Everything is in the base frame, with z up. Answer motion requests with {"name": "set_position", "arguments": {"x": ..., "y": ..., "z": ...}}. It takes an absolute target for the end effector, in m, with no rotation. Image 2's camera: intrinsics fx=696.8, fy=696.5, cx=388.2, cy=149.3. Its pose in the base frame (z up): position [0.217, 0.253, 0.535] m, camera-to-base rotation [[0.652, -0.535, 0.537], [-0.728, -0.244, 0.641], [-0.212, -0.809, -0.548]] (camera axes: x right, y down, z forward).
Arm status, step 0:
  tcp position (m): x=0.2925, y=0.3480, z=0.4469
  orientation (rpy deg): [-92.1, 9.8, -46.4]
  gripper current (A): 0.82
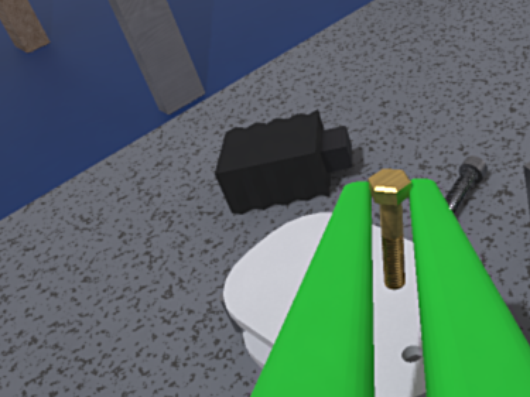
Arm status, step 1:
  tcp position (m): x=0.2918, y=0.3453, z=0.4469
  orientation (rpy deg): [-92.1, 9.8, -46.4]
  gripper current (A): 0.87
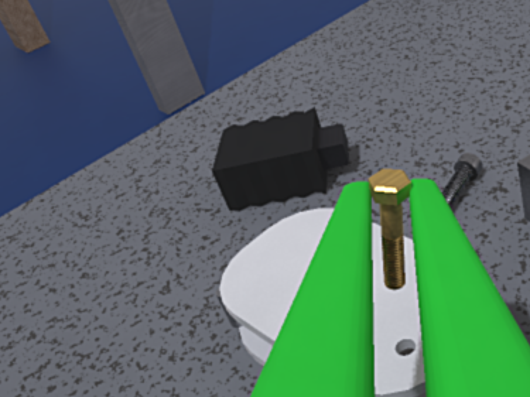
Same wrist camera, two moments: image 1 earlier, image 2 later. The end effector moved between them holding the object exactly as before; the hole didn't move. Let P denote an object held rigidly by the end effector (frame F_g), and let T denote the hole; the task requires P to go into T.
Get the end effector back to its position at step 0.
{"name": "set_position", "arguments": {"x": 0.2925, "y": 0.3480, "z": 0.4469}}

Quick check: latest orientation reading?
[-92.1, 9.8, -46.4]

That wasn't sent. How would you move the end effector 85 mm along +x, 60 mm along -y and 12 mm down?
{"name": "set_position", "arguments": {"x": 0.3768, "y": 0.2853, "z": 0.4349}}
